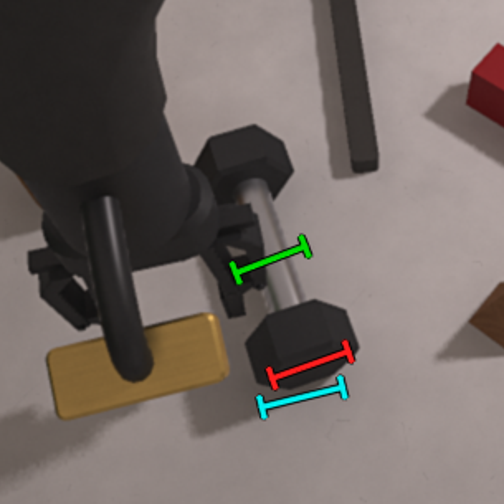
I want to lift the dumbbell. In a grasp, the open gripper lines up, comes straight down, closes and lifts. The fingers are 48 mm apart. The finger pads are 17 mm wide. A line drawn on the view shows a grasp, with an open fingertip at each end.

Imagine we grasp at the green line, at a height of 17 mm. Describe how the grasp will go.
It's held firmly, and lifts cleanly.
